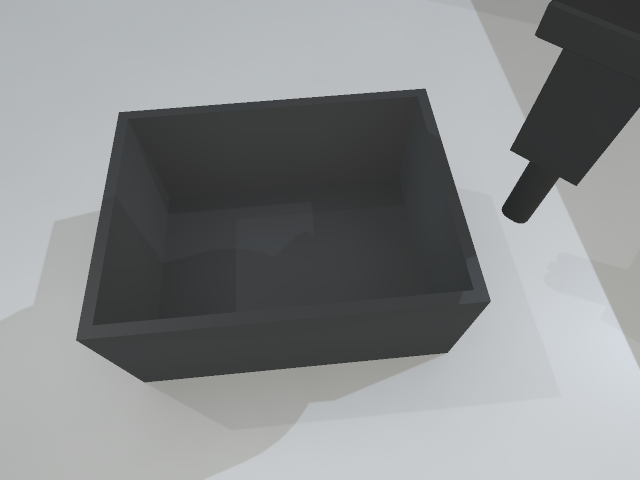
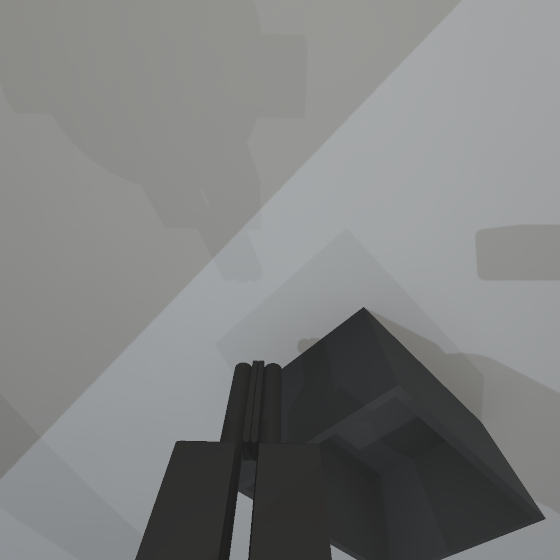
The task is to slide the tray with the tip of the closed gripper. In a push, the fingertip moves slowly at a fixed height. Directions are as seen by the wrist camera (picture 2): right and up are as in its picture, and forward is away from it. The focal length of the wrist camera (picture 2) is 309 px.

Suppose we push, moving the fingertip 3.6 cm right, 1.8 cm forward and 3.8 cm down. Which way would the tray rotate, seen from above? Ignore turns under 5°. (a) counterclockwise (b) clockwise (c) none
c

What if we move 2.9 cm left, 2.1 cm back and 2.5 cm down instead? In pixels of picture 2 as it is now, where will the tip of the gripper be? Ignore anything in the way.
(174, 456)

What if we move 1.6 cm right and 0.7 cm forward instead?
(295, 364)

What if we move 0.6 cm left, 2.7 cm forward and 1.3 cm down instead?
(250, 379)

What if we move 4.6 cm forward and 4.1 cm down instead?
(264, 416)

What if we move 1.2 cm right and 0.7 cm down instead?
(285, 384)
